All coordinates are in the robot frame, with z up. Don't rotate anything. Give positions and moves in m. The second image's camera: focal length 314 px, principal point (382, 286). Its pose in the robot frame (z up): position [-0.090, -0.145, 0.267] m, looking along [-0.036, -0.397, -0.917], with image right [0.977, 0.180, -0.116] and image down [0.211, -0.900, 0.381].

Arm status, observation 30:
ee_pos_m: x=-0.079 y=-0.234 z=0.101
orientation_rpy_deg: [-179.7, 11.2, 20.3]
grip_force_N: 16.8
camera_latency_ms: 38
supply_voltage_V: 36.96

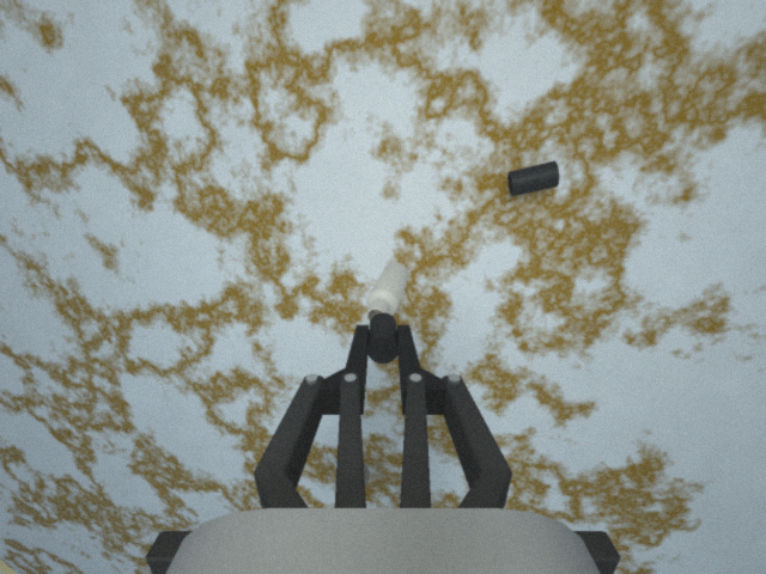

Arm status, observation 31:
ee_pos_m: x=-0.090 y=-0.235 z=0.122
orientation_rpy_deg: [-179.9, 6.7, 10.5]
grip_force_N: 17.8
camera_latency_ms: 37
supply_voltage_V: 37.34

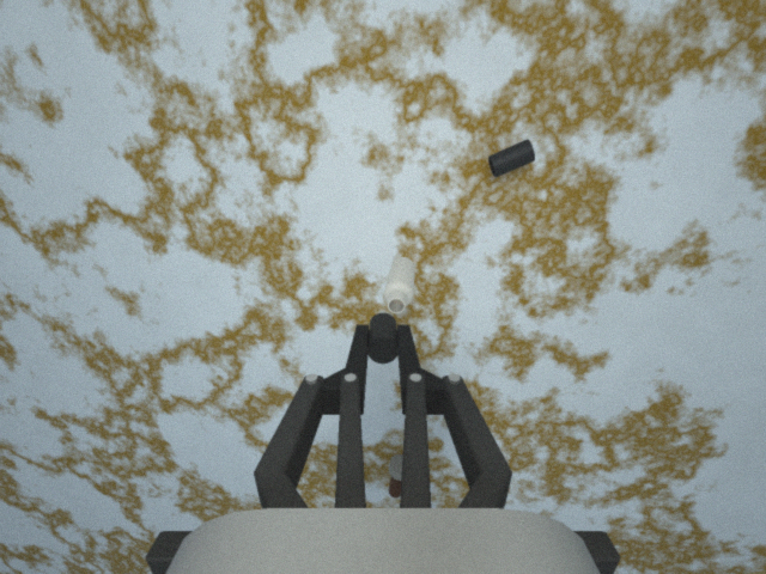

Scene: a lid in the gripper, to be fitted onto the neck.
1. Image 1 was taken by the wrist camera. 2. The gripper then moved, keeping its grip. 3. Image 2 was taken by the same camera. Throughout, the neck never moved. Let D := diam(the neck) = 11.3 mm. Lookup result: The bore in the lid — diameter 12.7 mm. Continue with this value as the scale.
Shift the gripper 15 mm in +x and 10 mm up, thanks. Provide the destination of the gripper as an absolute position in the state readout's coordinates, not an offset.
x=-0.075 y=-0.235 z=0.132
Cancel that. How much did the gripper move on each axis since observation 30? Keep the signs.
x=-0.011 y=-0.001 z=0.021
